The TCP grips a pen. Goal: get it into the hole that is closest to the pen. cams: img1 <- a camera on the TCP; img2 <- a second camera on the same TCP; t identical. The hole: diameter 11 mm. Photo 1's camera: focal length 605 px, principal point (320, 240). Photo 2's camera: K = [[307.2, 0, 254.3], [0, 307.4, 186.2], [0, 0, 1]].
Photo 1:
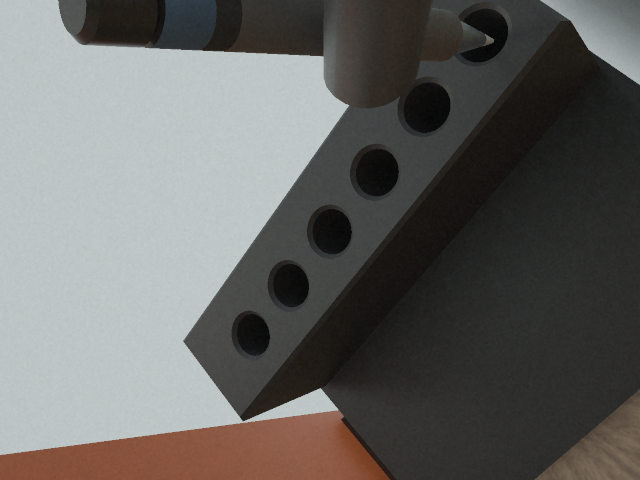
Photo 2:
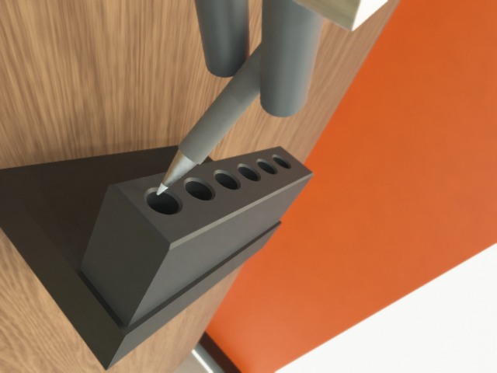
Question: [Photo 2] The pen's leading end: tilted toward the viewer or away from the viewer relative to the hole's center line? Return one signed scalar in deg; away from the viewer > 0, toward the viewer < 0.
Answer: -11
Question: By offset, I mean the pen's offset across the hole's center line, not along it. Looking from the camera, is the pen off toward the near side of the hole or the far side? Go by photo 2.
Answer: Far side
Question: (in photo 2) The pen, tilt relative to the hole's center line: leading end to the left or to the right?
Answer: left
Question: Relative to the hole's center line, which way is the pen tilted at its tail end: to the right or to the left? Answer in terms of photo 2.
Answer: right
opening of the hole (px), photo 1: (479, 34)
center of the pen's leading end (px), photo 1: (492, 40)
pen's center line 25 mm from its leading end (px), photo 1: (418, 33)
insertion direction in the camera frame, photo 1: [0.53, -0.02, 0.85]
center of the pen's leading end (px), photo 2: (157, 194)
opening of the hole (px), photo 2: (164, 200)
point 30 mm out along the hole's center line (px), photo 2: (199, 125)
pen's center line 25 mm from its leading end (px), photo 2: (203, 137)
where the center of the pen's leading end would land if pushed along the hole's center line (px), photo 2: (157, 194)
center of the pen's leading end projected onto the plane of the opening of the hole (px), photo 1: (492, 41)
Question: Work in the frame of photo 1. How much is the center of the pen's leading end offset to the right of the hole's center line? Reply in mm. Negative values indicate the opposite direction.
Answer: 3
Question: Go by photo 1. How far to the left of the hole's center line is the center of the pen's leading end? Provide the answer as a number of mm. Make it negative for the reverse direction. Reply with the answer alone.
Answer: -3
